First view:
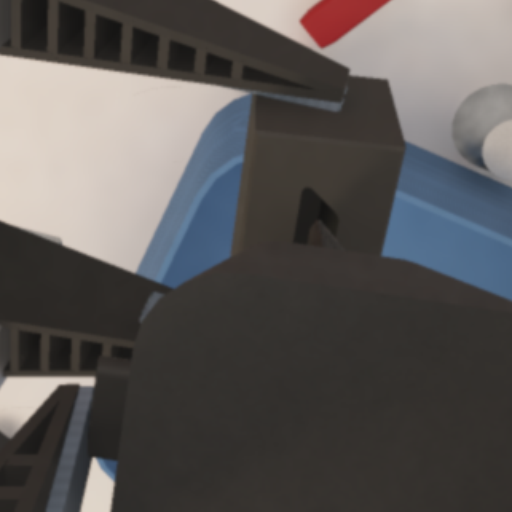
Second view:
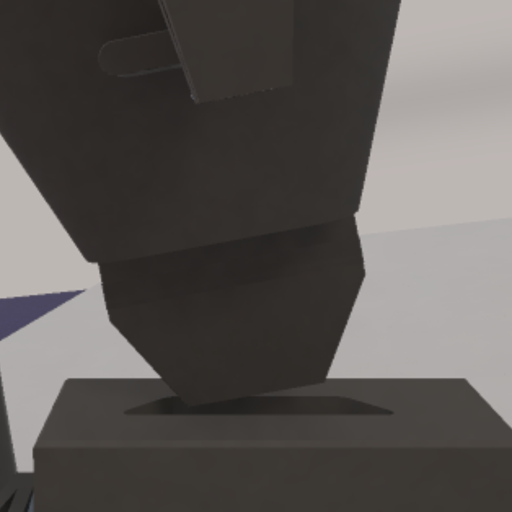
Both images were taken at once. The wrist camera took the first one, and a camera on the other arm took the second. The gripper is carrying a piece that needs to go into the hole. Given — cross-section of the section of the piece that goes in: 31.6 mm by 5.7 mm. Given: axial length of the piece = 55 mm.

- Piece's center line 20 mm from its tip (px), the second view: [225, 233]
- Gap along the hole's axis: 2 mm
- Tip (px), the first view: [310, 274]
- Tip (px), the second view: [255, 390]
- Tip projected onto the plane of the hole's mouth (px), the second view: [255, 405]
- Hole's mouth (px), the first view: [308, 268]
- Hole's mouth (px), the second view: [257, 405]
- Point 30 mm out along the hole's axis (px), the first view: [318, 406]
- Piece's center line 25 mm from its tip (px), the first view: [324, 361]
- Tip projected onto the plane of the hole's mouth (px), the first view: [310, 267]

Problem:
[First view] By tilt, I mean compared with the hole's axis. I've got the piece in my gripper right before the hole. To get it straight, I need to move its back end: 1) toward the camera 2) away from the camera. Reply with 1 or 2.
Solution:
2

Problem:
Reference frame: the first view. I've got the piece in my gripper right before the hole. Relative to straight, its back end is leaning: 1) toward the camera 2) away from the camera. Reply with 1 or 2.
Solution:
1
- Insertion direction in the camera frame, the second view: [0.00, 1.00, 0.05]
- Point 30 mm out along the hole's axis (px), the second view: [257, 164]

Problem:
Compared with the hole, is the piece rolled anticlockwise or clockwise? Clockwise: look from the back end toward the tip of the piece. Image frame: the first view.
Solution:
Clockwise
